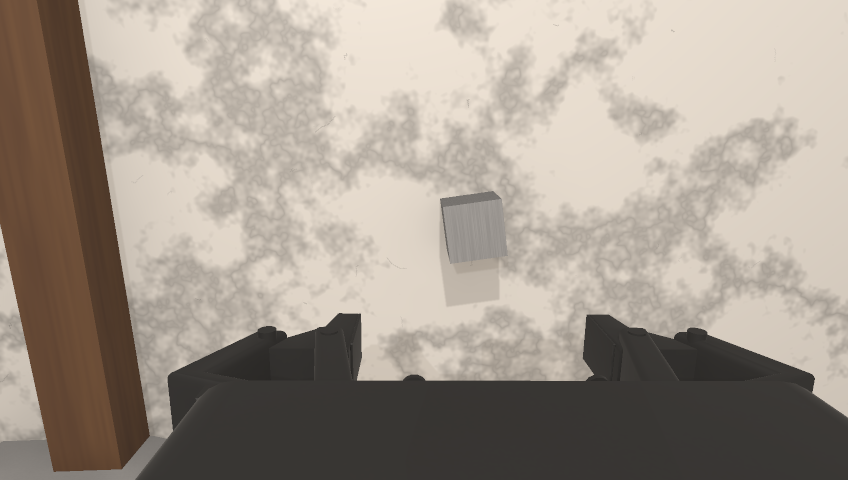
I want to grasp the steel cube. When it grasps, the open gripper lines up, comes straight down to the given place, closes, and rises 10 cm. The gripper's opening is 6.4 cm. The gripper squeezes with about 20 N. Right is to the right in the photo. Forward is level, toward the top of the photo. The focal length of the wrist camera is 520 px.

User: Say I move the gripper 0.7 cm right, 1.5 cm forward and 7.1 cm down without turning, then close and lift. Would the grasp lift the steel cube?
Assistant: Yes

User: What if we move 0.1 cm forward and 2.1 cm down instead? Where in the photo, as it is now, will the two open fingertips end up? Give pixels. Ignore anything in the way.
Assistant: (368, 306) and (563, 307)

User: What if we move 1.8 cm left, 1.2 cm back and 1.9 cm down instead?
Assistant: (313, 347) and (509, 347)

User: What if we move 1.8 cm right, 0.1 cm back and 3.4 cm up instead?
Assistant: (425, 402) and (709, 402)

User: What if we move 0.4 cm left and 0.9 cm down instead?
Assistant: (350, 324) and (560, 325)

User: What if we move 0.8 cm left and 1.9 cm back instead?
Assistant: (336, 395) and (553, 395)

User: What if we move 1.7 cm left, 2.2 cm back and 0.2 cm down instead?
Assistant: (307, 401) and (521, 401)

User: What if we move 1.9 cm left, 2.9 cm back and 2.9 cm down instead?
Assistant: (316, 379) and (498, 380)
